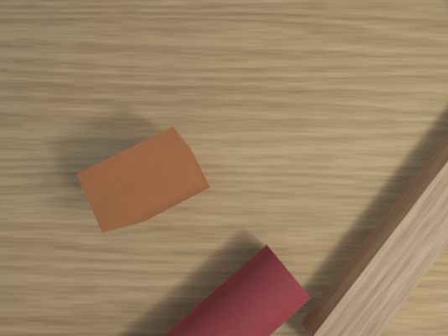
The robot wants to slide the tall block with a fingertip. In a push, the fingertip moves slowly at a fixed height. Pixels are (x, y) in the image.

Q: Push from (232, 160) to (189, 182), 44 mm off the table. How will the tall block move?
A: It slides, and turns clockwise by about 15° (seen from above).
